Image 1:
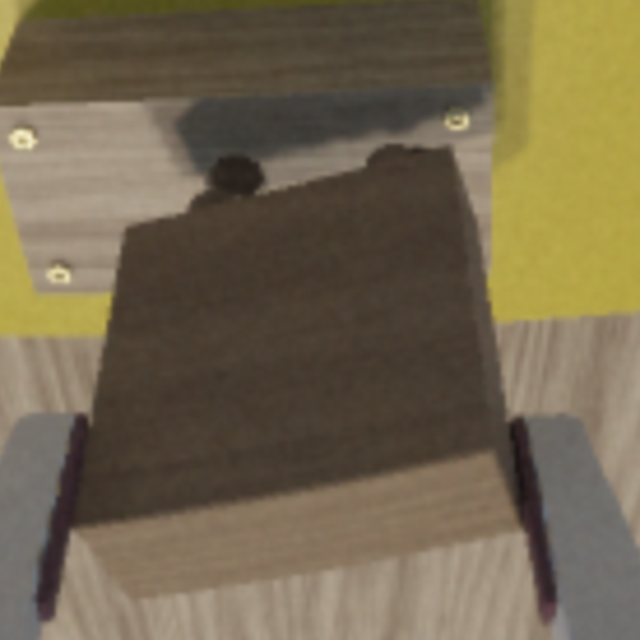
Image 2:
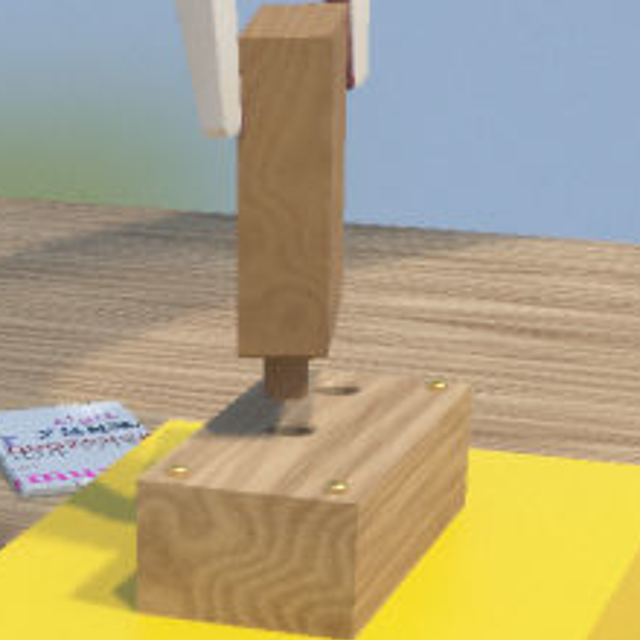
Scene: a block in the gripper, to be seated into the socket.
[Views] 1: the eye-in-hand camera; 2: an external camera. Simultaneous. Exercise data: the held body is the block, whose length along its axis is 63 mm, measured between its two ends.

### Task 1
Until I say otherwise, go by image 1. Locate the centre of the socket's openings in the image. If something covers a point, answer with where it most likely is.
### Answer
(326, 176)
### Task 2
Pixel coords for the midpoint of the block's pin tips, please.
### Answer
(302, 186)
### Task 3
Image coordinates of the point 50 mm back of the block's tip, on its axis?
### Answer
(298, 450)
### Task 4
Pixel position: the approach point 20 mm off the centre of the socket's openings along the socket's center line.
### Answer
(325, 265)
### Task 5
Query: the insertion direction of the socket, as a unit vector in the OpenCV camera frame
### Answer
[0.01, -0.52, 0.86]
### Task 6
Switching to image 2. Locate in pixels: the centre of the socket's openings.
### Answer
(314, 407)
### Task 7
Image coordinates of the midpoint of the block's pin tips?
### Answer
(291, 376)
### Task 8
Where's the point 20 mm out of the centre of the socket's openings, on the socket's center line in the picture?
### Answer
(317, 300)
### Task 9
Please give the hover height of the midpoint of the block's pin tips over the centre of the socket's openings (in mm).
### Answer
6 mm
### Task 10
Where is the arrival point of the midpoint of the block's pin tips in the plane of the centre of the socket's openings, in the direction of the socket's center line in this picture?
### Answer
(290, 410)
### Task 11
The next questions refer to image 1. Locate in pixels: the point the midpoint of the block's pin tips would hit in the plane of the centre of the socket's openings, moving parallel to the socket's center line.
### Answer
(303, 158)
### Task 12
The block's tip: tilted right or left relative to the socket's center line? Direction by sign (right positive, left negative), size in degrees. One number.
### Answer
-1
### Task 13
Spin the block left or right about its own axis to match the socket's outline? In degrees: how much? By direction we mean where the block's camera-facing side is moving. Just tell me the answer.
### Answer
Right, 14°
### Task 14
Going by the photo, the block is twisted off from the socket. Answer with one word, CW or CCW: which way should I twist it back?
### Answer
CW
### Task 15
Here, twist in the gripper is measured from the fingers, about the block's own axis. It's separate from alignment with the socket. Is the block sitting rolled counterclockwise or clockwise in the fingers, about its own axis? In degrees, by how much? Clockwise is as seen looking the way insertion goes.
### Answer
Counterclockwise, 18°
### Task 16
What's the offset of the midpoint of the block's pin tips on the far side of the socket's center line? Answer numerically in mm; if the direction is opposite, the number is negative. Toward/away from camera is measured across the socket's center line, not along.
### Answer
-3
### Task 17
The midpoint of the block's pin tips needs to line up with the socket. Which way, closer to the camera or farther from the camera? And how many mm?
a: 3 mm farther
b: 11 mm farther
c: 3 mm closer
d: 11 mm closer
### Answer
a
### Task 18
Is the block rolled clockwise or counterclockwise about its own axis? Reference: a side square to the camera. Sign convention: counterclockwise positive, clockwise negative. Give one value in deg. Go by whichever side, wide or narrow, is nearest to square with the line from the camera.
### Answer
19
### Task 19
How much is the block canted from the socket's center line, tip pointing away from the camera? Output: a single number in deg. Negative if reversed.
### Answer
1
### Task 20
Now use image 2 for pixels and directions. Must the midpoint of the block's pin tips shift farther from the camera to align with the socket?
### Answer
Yes
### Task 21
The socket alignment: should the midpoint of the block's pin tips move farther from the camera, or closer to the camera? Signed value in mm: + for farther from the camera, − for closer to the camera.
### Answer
2
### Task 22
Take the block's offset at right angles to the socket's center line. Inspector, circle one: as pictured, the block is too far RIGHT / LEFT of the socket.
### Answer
Left
